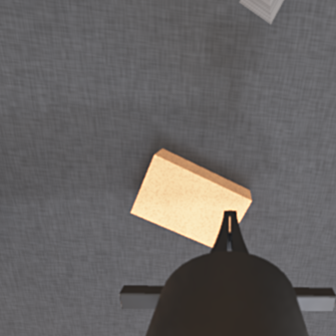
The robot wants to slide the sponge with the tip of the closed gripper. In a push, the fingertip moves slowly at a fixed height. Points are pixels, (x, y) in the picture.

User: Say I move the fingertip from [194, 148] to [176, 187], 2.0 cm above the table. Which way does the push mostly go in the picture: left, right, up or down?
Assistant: down

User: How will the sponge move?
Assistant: It slides, and turns counterclockwise by about 20° (seen from above).
